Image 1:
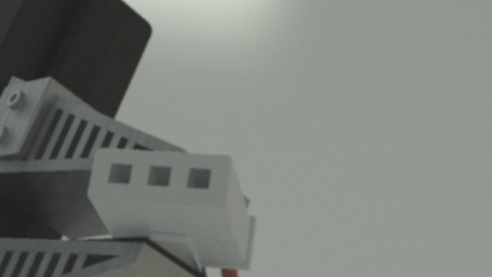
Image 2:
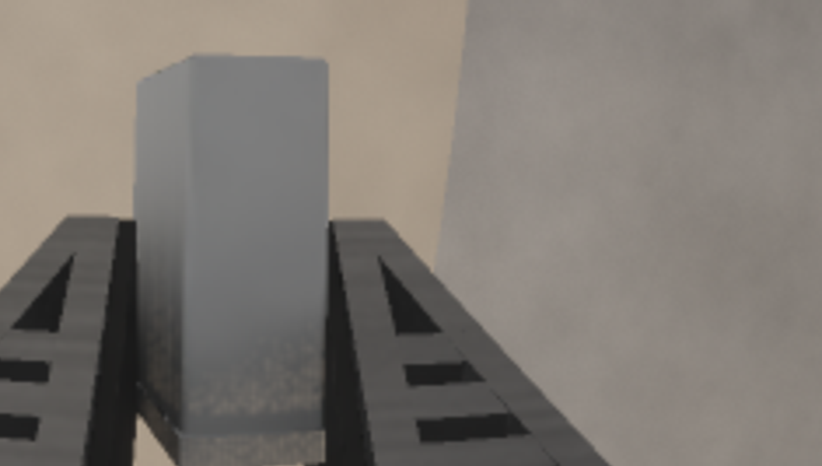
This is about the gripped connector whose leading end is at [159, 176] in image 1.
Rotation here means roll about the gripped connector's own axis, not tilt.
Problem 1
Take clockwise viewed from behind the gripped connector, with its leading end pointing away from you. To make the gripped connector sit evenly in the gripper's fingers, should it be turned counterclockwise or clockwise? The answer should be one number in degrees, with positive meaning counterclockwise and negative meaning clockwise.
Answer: 12.2

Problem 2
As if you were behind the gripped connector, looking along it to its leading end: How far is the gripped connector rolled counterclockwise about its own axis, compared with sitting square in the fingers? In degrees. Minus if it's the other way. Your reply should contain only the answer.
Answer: -12.2

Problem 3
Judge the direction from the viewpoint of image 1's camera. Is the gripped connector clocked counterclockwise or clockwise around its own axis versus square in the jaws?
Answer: counterclockwise

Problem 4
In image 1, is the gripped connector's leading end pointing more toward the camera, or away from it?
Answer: toward

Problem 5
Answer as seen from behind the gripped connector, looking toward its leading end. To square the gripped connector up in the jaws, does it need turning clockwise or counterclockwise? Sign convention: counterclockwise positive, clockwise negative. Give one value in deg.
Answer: 12.2
